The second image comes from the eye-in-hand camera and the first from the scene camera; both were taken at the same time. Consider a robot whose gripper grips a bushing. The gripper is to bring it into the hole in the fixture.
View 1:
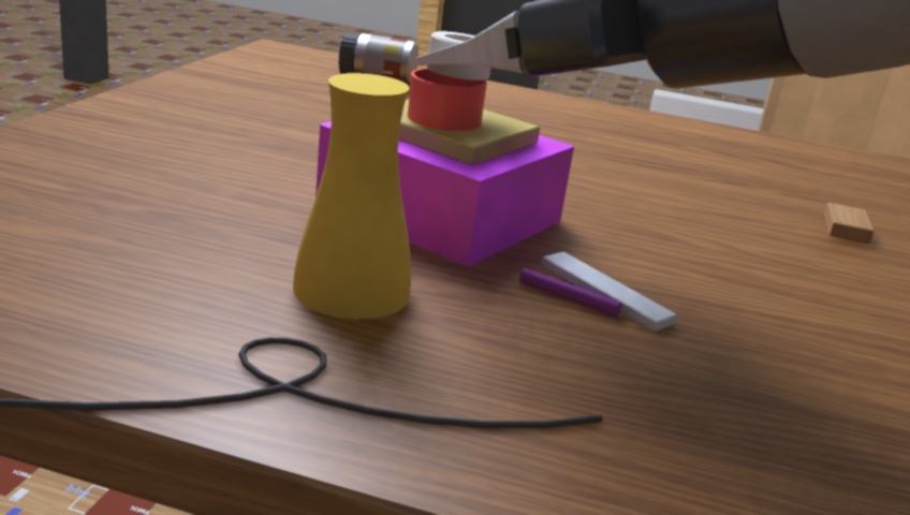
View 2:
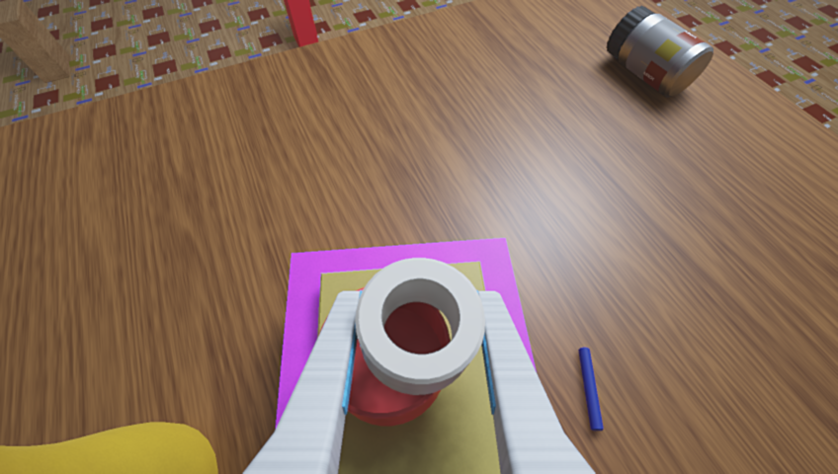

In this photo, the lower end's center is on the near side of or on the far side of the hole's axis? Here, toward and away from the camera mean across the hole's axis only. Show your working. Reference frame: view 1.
View 1: lower end at [457, 72], hole at [449, 77]
View 2: lower end at [417, 334], hole at [383, 344]
Let g be the gap along the axis, d the offset away from view 1's camera, and s the offset to the right in view 1
s ≈ 4.2 mm
In view 1 it looks 3.3 mm out along the axis: 0.97 g + 0.23 d = 3.3
In view 2 it looks 10.5 mm across the axis (right is positive): 0.94 d + 0.35 s = 10.5
Solving: g = 1.1 mm, d = 9.6 mm
Final answer: Far side
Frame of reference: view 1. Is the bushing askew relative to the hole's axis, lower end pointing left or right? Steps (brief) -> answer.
Lower end at [457, 72]
10 mm back along its center line: [460, 53]
If it were straight, that would be at [460, 53]
The difference has a component of 0.8 px right
At about 1.86 px/mm, that's 0.8 / 1.86 = 0.4 mm
Its rear end leans asin(0.4 / 10) = 2° that way, so its lower end points left
Final answer: Left
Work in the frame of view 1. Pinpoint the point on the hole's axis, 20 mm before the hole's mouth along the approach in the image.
[453, 39]
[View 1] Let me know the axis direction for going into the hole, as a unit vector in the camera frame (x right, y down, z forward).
[-0.12, 0.90, 0.41]
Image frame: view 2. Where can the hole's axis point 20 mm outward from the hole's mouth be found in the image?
[377, 323]
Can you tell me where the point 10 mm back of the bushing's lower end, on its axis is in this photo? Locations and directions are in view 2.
[419, 324]
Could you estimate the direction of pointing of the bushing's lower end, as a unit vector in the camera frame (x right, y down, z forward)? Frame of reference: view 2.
[-0.06, 0.50, 0.86]
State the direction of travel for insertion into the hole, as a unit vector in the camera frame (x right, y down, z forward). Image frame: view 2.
[0.00, 0.51, 0.86]
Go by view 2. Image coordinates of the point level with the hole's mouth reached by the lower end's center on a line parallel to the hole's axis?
[417, 335]
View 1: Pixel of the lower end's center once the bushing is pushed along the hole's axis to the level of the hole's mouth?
[457, 74]
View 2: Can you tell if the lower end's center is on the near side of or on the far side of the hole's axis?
Far side
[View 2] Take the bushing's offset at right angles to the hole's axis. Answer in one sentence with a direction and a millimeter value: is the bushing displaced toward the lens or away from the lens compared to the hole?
It is displaced 1.1 mm away from the lens.
